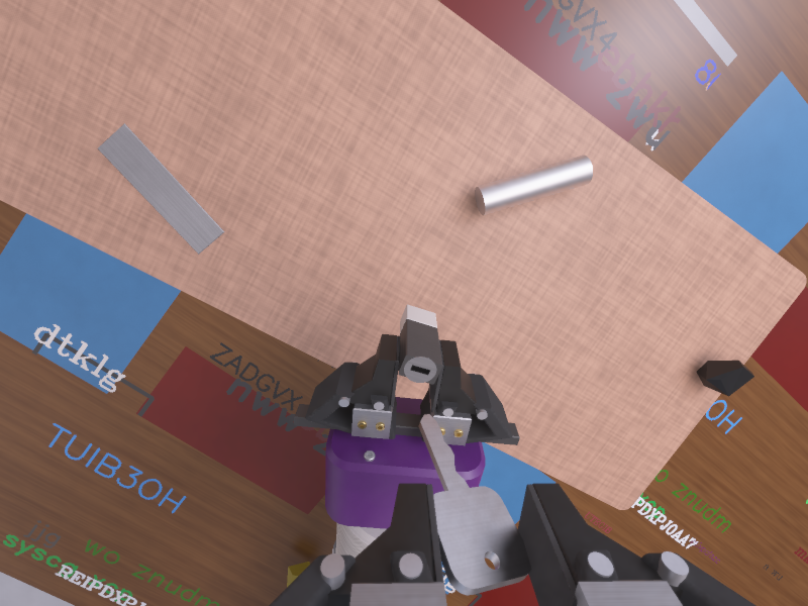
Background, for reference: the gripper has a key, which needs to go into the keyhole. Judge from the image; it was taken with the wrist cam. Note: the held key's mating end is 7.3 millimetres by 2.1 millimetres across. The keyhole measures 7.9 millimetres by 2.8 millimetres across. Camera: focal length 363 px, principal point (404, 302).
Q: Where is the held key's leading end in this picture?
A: (426, 416)
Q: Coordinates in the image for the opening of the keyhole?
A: (420, 370)
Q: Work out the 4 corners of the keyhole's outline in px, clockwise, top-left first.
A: (412, 364), (430, 370), (428, 375), (410, 369)
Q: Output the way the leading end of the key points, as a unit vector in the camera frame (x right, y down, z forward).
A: [-0.29, -0.53, 0.80]
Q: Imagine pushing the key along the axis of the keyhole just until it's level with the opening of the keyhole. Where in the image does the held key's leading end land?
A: (423, 370)
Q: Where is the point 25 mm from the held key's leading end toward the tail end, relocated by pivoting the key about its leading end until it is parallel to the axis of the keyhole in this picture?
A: (430, 481)
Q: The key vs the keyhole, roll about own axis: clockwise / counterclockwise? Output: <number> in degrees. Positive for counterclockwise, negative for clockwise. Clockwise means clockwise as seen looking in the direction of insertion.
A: +3
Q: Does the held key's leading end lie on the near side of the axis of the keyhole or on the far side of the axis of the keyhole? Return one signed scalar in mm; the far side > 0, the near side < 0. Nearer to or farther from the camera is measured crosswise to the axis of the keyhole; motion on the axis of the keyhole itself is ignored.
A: +0.4
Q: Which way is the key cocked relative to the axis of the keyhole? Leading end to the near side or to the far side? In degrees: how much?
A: 8° to the near side
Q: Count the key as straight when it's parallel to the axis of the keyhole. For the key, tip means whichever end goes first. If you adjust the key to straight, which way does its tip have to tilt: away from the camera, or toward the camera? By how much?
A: Away from the camera, 8 degrees
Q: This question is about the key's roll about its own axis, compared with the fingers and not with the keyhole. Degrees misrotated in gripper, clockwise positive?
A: +15°
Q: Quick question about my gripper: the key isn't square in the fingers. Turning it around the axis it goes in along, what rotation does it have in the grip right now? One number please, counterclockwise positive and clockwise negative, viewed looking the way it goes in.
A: -15°
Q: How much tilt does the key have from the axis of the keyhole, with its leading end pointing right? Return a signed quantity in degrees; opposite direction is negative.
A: -17
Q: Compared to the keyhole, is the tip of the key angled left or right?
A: Left.
